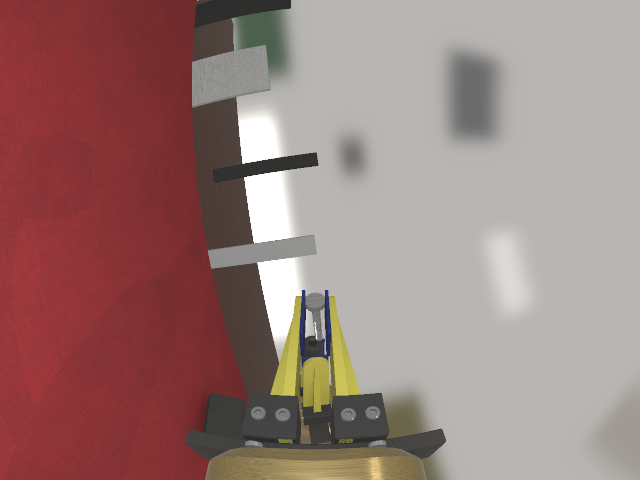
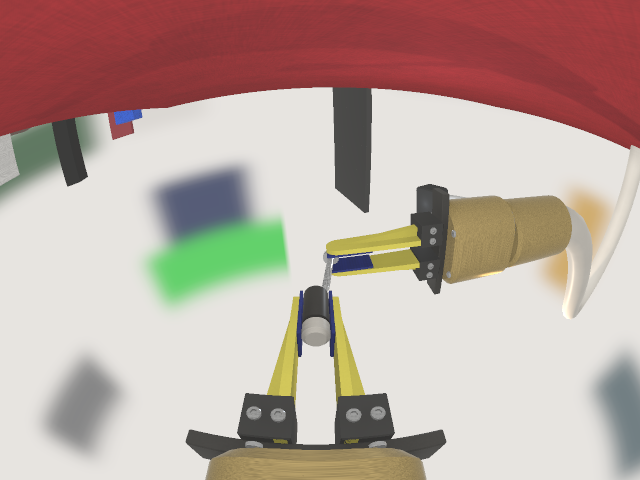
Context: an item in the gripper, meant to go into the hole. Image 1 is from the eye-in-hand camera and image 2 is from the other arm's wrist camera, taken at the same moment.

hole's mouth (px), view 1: [312, 342]
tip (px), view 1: [318, 337]
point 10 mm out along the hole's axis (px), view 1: [312, 332]
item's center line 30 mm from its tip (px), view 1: [315, 309]
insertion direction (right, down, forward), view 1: [0.00, 0.91, 0.42]
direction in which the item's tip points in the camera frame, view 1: [0.07, 0.83, 0.55]
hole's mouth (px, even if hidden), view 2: [315, 294]
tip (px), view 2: [325, 288]
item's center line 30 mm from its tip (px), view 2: [330, 261]
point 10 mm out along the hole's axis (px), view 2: [315, 285]
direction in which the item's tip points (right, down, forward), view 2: [-0.14, 0.49, -0.86]
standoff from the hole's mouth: 10.8 mm
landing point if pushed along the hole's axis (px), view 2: [326, 299]
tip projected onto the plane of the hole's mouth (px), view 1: [318, 348]
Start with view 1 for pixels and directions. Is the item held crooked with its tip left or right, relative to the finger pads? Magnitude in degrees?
right, 4 degrees
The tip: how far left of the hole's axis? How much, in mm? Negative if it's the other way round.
-4.2
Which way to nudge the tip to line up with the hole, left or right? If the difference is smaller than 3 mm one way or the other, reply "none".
left
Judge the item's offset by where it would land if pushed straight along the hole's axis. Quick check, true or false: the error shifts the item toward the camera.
True
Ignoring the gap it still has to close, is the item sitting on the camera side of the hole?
Yes
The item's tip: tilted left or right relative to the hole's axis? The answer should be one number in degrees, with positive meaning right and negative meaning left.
4
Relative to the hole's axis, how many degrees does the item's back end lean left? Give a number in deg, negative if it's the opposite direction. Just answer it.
4
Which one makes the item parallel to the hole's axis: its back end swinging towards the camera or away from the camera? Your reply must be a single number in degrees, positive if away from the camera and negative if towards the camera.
9
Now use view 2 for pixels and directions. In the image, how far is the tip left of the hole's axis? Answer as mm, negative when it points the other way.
-5.9
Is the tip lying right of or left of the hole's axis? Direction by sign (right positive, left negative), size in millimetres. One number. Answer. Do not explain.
5.9
